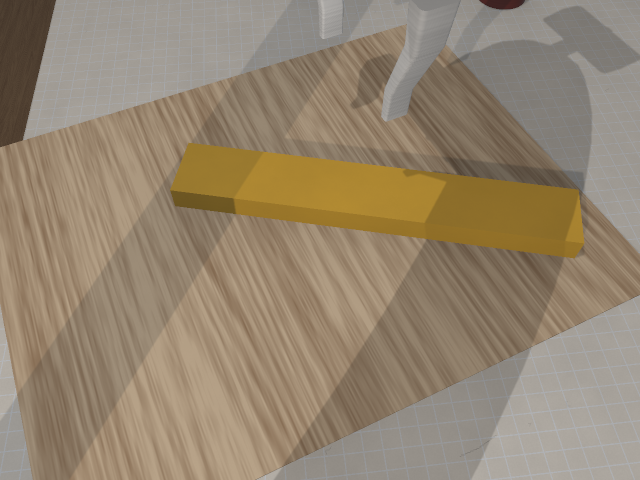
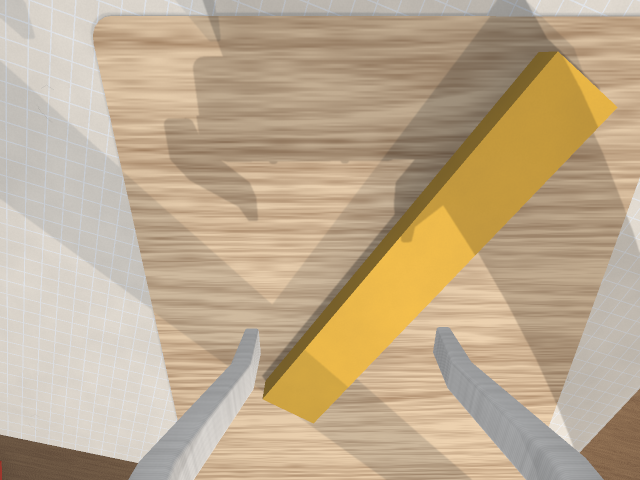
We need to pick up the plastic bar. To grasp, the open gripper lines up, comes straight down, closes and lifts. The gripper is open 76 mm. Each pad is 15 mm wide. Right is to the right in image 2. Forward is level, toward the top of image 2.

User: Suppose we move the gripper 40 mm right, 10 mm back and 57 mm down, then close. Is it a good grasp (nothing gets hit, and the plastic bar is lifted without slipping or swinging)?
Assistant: No.

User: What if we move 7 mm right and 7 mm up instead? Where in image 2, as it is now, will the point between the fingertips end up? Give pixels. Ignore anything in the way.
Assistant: (364, 352)

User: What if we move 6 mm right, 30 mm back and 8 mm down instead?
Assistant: (356, 378)

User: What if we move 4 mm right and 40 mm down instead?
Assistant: (350, 291)

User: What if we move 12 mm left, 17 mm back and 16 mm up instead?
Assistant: (319, 399)
